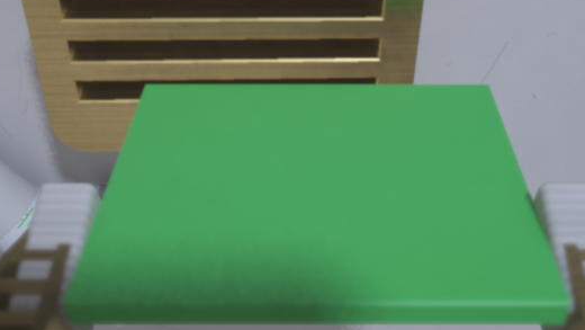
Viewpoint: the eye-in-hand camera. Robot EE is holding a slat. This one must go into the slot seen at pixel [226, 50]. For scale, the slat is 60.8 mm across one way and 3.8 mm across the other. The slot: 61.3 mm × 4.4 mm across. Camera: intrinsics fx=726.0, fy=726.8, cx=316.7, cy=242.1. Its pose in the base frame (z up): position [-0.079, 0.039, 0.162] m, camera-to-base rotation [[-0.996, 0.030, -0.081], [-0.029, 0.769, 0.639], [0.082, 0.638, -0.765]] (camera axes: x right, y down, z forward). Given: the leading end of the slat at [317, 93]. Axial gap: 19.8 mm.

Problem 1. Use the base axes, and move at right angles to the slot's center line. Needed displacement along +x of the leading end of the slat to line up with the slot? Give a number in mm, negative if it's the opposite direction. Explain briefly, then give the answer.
Move right ≈ -16.4 mm, along [-1.00, -0.05, 0.00]
Move farther from the camera ≈ 0.0 mm, along [-0.05, 1.00, 0.00]
x: -16.4 × -1.0 + 0.0 × -0.05 = 16.4 mm
=> +16.4
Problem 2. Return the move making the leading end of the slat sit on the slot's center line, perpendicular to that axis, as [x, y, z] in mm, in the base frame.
[16.4, 0.9, 0.0]
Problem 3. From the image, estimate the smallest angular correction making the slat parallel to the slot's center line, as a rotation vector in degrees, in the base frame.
[0, -5, 0]
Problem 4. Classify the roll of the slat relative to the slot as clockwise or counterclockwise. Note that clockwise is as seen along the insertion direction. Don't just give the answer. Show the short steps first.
Across its leading end, its midline runs from [147, 93] to [486, 93]
Matched to the slot, that would run from [146, 89] to [486, 97]
So it's rolled about 2° counterclockwise
=> counterclockwise
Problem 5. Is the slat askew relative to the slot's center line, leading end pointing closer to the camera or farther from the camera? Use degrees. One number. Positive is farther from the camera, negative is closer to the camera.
0
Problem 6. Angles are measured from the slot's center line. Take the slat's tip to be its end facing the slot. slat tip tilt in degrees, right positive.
5
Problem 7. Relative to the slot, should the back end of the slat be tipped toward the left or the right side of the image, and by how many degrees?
Toward the right side, 5 degrees
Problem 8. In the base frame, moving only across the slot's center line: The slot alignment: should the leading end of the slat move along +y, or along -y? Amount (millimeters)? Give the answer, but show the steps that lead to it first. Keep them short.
Move right ≈ -16.4 mm, along [-1.00, -0.05, 0.00]
Move farther from the camera ≈ 0.0 mm, along [-0.05, 1.00, 0.00]
y: -16.4 × -0.05 + 0.0 × 1.0 = 0.8 mm
=> +y, 0.8 mm
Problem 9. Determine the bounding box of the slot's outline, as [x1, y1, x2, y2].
[66, 38, 380, 62]
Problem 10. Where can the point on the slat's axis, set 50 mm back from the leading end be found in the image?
[317, 286]
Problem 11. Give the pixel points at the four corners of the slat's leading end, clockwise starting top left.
[145, 83], [488, 83], [485, 103], [149, 103]
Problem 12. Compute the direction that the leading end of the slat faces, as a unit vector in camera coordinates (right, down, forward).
[0.00, -0.64, 0.77]
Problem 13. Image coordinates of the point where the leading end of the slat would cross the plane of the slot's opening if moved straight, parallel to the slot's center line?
[309, 45]
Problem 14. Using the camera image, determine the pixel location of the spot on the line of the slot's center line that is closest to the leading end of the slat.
[225, 99]
